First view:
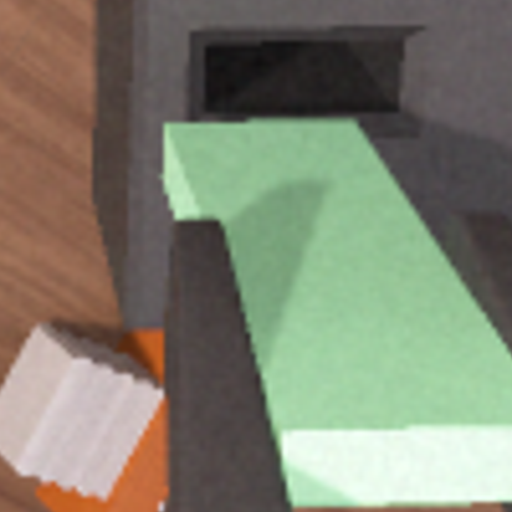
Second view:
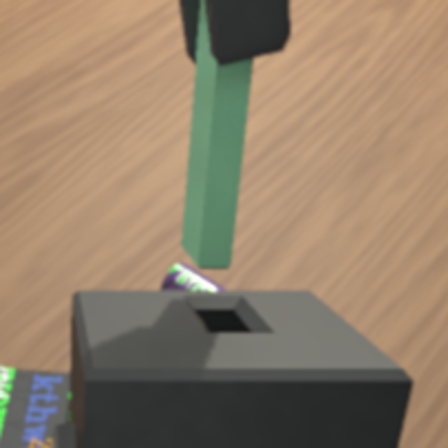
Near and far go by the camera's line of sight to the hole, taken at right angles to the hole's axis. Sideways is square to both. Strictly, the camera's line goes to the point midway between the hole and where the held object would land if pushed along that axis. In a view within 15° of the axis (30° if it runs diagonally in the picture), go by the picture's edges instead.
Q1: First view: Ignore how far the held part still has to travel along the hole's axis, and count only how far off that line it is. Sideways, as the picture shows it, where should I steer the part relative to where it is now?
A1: Further right

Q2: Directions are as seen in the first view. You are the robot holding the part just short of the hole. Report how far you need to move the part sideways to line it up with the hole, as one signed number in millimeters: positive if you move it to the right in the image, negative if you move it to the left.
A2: +5.6 mm
